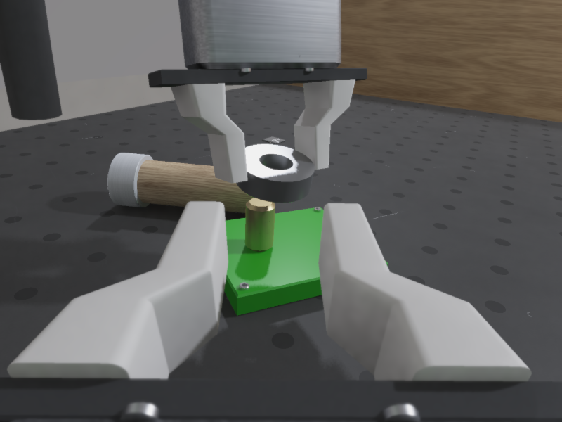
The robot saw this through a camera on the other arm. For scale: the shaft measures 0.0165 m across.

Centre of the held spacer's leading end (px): [272, 182]
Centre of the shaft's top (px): [260, 201]
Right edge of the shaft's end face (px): [272, 202]
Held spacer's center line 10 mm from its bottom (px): [275, 164]
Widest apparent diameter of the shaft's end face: 23 px
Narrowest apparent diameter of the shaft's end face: 9 px
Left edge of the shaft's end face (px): [249, 201]
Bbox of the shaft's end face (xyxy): [249, 197, 272, 206]
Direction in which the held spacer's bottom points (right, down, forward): [-0.16, 0.82, 0.54]
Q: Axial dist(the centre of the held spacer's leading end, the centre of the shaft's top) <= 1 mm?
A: No
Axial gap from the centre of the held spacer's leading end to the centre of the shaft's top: 15.8 mm
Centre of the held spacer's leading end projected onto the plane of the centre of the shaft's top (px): [271, 209]
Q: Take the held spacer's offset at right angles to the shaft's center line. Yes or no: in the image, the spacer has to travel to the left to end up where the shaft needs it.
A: Yes
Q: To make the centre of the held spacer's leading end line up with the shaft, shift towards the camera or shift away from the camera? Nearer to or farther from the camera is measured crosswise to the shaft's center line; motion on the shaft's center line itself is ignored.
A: Away
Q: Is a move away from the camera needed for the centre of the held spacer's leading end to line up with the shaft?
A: Yes
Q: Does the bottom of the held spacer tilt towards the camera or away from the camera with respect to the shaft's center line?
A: Away
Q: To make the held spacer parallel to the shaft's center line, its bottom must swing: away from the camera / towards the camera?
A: Towards
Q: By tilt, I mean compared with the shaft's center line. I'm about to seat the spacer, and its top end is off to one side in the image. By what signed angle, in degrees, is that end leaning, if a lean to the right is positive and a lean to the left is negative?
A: 6°
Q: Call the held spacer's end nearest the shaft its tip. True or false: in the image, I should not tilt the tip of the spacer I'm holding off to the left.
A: True
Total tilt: 10°
